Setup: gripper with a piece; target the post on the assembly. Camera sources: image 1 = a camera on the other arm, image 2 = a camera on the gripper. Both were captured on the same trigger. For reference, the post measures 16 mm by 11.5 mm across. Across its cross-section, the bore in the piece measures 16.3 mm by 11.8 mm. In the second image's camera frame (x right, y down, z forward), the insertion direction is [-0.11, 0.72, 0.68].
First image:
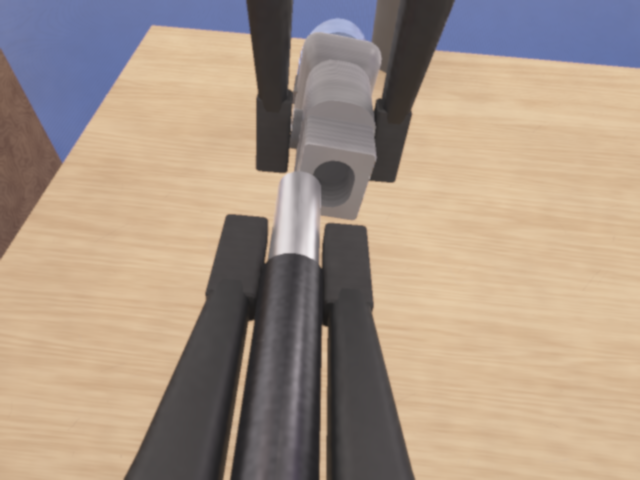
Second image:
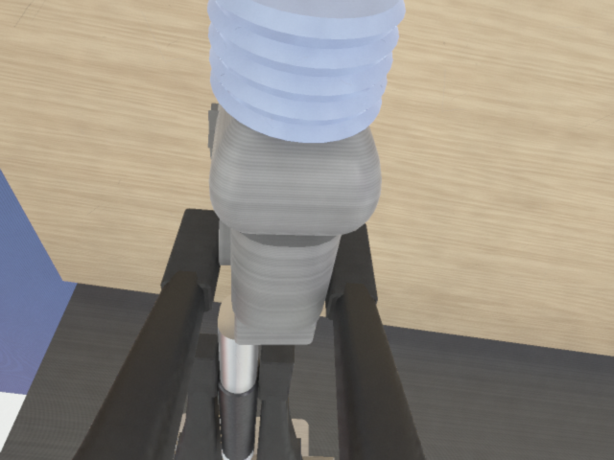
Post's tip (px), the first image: (299, 196)
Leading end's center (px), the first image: (332, 184)
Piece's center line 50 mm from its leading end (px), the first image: (332, 100)
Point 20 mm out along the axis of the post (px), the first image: (302, 156)
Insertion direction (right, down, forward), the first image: [-0.02, 0.68, -0.73]
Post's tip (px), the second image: (239, 315)
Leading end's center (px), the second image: (272, 305)
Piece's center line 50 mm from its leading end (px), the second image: (289, 150)
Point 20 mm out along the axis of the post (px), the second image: (240, 267)
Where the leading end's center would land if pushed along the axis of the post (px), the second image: (271, 318)
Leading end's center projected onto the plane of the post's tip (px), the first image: (332, 198)

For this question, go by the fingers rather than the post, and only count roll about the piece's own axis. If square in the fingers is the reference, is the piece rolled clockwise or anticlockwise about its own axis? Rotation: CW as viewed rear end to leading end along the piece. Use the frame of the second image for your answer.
Anticlockwise

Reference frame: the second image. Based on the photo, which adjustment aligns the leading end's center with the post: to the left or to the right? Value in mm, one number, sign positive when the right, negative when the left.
-8.9

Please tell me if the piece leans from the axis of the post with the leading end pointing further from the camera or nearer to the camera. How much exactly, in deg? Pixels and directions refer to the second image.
Further, 1°

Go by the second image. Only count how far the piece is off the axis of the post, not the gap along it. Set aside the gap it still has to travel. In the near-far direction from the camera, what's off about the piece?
It's too near the camera.

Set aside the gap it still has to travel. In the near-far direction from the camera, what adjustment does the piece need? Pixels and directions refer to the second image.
Move it farther from the camera.

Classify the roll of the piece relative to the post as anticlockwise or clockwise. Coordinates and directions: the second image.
Anticlockwise

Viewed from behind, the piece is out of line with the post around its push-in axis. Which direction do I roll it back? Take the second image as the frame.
Clockwise
